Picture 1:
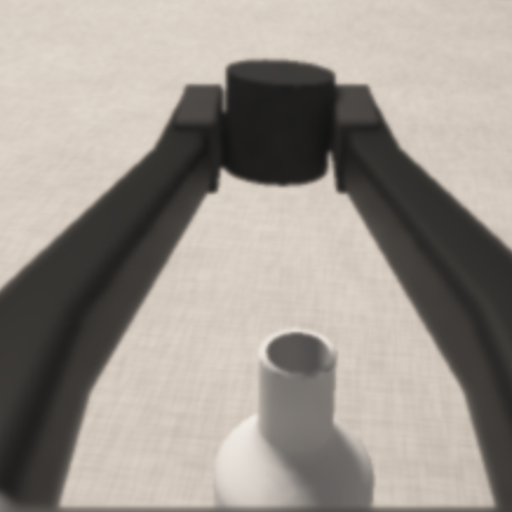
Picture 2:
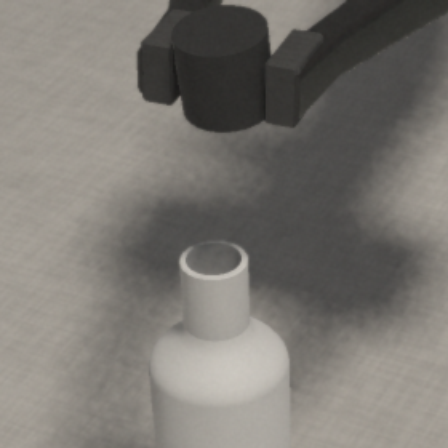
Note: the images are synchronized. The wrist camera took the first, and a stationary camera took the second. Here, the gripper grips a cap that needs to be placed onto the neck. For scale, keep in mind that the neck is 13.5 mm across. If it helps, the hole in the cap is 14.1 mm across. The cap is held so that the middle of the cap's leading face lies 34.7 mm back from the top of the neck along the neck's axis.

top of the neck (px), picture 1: (297, 352)
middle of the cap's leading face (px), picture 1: (274, 167)
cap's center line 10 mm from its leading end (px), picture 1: (278, 107)
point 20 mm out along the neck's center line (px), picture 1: (301, 249)
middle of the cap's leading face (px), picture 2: (229, 106)
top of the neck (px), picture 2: (213, 259)
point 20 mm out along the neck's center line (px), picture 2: (209, 171)
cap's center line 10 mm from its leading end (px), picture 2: (223, 58)
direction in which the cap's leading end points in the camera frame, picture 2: [0.10, 0.72, 0.69]
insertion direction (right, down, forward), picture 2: [0.02, 0.77, 0.64]
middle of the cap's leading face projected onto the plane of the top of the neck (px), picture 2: (236, 263)
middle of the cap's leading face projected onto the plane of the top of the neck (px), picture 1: (270, 351)

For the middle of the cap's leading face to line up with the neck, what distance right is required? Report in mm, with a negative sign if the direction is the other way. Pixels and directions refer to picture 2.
-4.4

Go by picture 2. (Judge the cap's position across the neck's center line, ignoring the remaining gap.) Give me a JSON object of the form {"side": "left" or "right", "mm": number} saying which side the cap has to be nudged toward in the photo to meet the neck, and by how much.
{"side": "left", "mm": 4.4}

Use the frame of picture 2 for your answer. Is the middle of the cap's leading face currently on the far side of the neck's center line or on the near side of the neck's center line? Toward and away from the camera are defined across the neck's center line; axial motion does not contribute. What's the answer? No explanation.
near side

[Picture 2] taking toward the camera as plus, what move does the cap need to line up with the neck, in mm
-1.9 mm

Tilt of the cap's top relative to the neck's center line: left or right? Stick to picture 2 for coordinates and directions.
left

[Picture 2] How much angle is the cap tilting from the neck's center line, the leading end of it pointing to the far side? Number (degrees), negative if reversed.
4

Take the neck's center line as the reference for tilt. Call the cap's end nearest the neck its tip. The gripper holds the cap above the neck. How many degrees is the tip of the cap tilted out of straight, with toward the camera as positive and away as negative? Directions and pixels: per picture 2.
-4°

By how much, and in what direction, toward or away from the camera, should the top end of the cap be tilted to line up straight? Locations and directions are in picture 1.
5° toward the camera

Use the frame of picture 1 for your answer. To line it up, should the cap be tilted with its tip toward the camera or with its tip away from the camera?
Tilt it 5° with its tip away from the camera.
